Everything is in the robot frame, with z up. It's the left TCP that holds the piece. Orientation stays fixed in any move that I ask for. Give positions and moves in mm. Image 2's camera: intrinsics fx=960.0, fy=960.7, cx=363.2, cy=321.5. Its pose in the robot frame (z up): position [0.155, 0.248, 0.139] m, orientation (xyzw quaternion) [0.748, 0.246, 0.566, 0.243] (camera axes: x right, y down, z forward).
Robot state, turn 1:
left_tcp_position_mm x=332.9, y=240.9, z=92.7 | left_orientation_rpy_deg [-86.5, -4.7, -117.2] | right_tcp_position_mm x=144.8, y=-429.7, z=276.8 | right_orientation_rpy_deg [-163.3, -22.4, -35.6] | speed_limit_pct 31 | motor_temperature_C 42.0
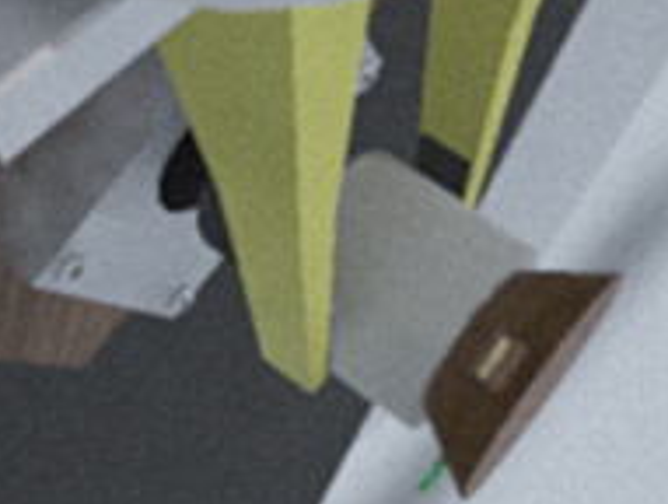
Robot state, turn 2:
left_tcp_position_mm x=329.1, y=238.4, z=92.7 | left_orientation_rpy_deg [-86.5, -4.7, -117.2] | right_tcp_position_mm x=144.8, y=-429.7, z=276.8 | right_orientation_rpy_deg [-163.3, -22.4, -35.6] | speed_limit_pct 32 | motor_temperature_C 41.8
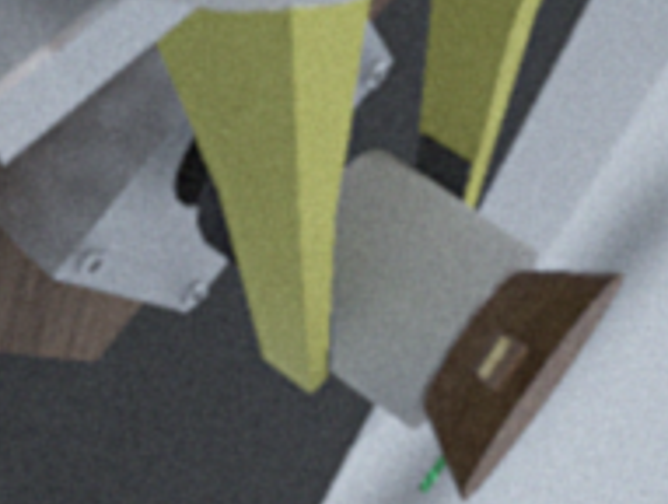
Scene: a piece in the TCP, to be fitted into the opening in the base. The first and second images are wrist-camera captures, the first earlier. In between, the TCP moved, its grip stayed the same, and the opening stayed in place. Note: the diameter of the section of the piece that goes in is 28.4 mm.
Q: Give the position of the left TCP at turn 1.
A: x=332.9, y=240.9, z=92.7
